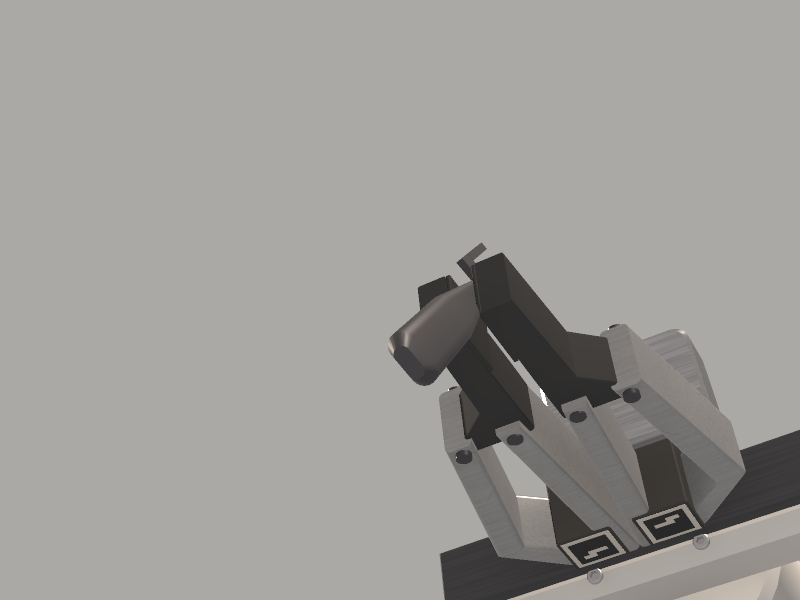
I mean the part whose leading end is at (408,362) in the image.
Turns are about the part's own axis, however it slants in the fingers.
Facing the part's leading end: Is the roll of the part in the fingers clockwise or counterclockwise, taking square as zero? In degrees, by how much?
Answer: 17° counterclockwise
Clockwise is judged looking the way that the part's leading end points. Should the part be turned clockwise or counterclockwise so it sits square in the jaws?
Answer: Counterclockwise
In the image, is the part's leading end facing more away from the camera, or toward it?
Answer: Toward
